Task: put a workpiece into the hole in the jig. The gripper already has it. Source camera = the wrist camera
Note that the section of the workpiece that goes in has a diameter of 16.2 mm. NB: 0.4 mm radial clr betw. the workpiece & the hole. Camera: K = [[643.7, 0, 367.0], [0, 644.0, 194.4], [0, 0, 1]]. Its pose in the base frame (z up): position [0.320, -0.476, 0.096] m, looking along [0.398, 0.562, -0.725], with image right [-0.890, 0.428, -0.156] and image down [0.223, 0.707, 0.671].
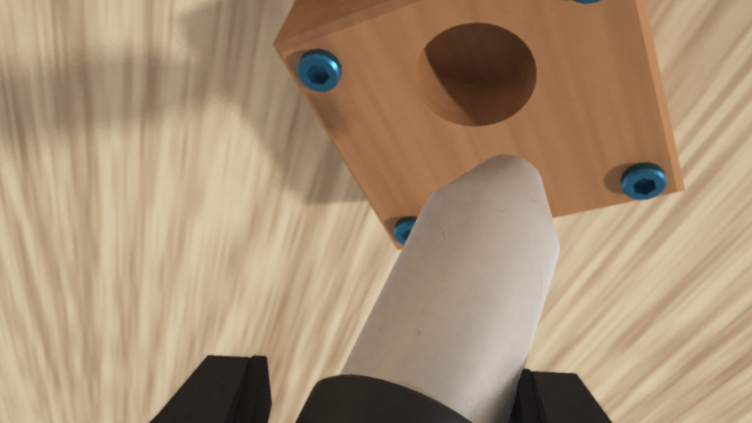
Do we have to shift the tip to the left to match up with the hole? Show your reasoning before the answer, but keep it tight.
Tip at [511, 177], hole at [475, 77]
Gap along the axis ≈ 17.7 mm
Pushed straight in, it lands at [510, 97]
Its miss has a component of 35.9 px to the right
Scale that way ≈ 7.1 px/mm
Offset = 35.9 / 7.1 = 5.1 mm
=> Yes

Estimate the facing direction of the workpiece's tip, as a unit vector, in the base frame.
[-0.28, 0.01, -0.96]

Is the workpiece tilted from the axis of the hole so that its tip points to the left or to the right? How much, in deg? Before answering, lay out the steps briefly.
Tip at [511, 177]
30 mm back along its center line: [426, 388]
If it were straight, that would be at [513, 392]
The difference has a component of 86.9 px to the left
At about 10.83 px/mm, that's 86.9 / 10.83 = 8.0 mm
Its back end leans asin(8.0 / 30) = 15° that way, so its tip points to the right
=> Right, 15°

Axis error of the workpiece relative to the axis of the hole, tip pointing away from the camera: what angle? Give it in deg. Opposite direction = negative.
-5

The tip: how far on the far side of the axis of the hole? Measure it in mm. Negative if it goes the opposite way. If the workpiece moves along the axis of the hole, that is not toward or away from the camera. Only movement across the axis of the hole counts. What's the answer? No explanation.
+3.3

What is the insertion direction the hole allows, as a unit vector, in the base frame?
[0.00, 0.00, -1.00]

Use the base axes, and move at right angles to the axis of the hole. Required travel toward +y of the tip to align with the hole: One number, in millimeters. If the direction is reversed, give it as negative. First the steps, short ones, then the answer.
Move to the right ≈ -5.0 mm, along [-0.94, 0.33, 0.00]
Move further from the camera ≈ -3.3 mm, along [0.33, 0.94, 0.00]
y: -5.0 × 0.33 + -3.3 × 0.94 = -4.8 mm
=> -4.8

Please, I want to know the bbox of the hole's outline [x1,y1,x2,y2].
[415, 22, 536, 126]

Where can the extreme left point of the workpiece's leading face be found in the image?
[481, 170]

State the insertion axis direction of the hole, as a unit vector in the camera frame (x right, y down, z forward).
[0.16, -0.67, 0.73]

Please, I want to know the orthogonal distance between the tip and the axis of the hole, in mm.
6.0 mm

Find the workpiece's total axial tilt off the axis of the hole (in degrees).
16°
